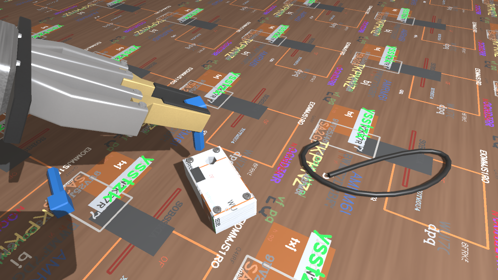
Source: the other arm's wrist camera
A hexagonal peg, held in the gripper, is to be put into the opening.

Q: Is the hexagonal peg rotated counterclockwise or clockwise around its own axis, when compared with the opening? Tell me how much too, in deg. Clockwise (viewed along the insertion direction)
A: Unclear from this view: somewhere between 17° clockwise and 13° counterclockwise. I'd look again from closer, or from another side.

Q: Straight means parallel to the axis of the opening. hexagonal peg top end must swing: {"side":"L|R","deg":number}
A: {"side":"L","deg":3}

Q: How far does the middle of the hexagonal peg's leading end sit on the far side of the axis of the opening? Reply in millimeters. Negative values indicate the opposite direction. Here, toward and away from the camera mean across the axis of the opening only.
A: 12

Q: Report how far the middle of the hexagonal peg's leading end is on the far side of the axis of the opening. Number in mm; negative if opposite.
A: 12

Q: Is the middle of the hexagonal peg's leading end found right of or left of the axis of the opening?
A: Left

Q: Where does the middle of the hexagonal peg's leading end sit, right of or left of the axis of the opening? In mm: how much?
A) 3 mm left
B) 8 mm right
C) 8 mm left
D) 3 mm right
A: C
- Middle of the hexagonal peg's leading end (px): (199, 147)
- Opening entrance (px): (210, 160)
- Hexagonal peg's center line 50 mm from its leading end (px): (195, 103)
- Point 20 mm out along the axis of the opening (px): (208, 143)
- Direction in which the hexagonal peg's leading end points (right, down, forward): [-0.06, 0.68, 0.73]
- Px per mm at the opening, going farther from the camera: 0.8
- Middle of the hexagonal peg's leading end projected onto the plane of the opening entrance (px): (200, 152)
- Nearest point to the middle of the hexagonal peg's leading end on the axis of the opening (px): (209, 155)
